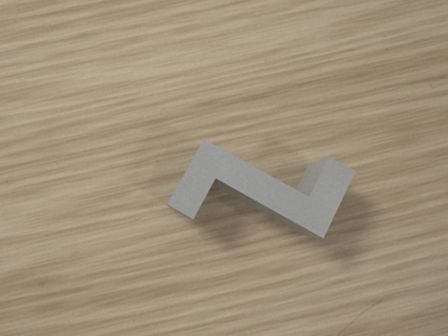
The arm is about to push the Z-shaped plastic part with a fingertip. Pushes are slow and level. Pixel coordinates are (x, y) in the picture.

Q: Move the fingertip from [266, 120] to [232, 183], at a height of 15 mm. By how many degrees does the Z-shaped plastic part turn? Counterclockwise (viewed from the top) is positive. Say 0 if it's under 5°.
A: 19
